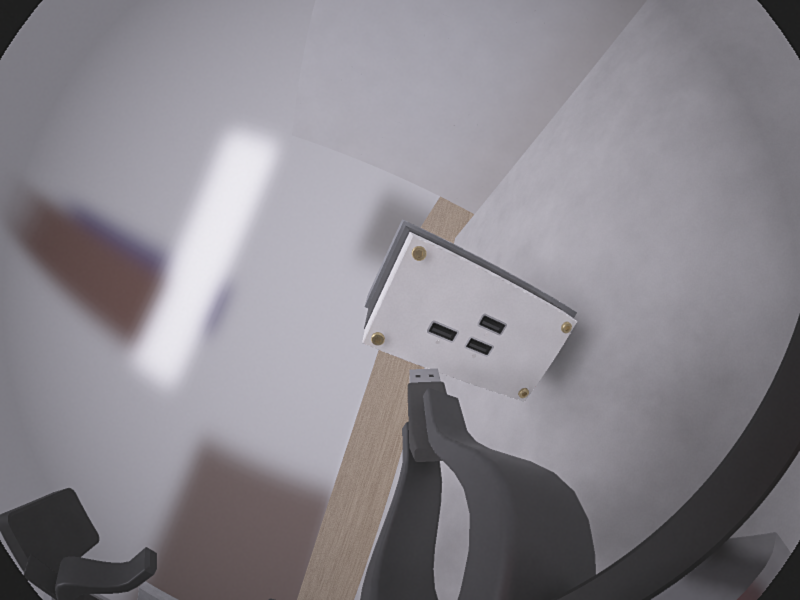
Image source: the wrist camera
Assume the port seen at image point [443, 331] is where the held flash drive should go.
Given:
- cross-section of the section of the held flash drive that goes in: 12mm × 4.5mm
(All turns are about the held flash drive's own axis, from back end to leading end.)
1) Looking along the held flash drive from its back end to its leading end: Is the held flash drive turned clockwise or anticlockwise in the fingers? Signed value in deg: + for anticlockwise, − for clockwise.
26
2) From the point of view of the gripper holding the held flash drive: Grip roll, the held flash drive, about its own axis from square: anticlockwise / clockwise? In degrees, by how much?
26 deg anticlockwise
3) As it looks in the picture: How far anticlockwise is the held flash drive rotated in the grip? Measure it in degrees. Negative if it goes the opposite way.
26
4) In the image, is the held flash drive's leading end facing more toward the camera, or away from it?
away
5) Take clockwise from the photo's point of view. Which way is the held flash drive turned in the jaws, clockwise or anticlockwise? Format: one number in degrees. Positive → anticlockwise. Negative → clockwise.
26
